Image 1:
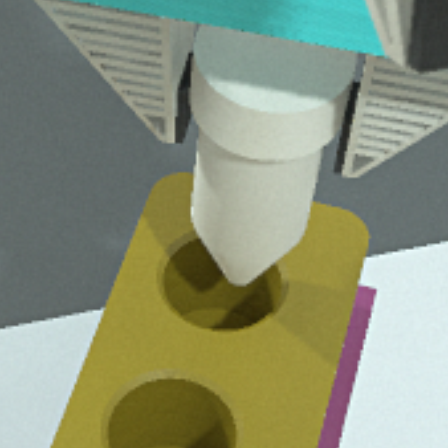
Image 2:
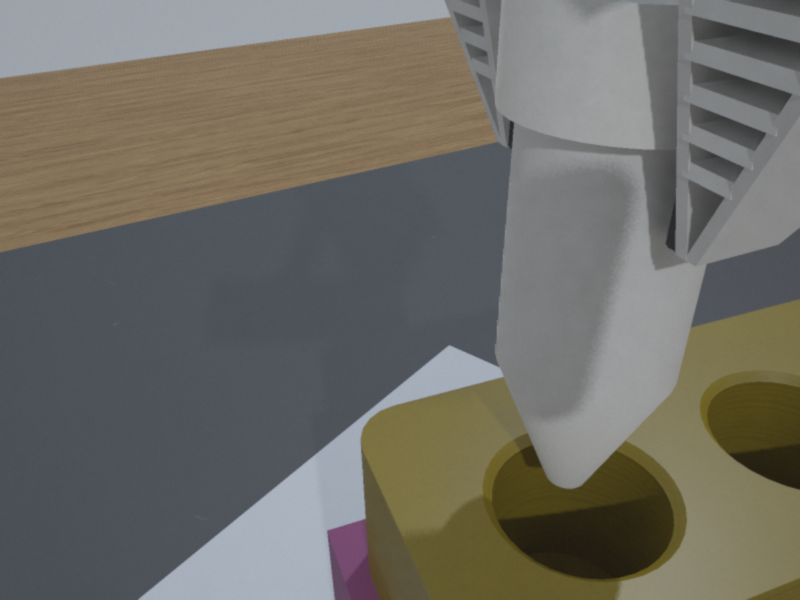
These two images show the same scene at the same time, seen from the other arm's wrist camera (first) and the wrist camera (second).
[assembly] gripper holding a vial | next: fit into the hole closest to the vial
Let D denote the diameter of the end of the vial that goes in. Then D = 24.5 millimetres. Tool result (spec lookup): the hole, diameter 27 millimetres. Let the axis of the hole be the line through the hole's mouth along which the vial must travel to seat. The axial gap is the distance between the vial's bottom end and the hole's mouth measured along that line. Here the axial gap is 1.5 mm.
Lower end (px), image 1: (239, 274)
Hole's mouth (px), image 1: (222, 277)
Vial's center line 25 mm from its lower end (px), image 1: (250, 205)
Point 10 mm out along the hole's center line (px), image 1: (225, 250)
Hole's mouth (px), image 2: (582, 495)
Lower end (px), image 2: (565, 473)
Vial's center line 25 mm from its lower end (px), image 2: (587, 338)
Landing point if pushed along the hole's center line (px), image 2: (564, 480)
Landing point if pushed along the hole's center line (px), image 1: (239, 278)

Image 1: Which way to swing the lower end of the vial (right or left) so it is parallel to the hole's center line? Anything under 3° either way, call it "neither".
neither

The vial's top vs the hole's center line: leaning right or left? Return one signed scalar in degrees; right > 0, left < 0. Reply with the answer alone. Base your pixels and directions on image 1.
1

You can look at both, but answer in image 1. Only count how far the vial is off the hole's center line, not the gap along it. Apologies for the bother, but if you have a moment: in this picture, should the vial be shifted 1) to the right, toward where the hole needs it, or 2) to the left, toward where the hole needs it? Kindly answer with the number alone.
2

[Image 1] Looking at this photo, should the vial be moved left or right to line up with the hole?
It should be moved left.

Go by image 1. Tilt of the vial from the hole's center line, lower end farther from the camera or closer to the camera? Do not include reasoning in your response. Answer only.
Farther

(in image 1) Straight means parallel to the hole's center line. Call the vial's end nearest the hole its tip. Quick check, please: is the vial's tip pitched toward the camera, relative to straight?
No
